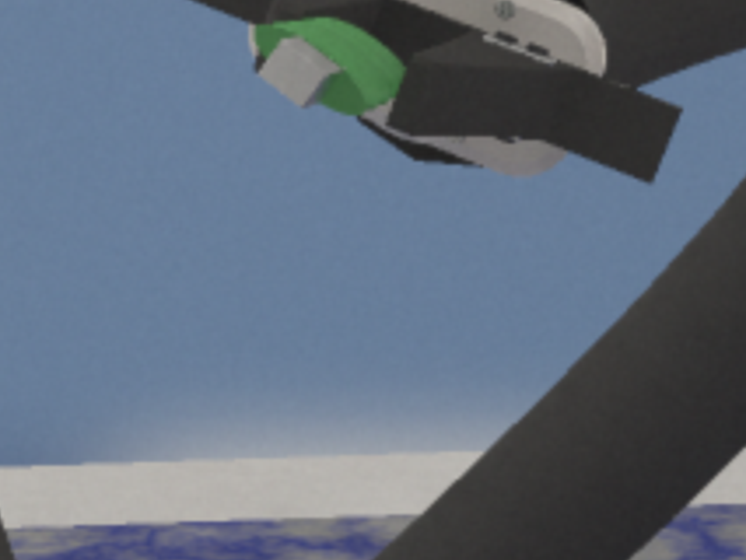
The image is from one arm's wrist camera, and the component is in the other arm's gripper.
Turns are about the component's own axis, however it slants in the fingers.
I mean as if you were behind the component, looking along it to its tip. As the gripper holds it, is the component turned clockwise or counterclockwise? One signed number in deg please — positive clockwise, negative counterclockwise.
-15
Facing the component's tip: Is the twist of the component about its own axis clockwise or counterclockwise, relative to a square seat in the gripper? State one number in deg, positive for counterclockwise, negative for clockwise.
-15
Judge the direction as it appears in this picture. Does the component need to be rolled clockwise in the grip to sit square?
no
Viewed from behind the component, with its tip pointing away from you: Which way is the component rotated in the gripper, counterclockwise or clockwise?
counterclockwise
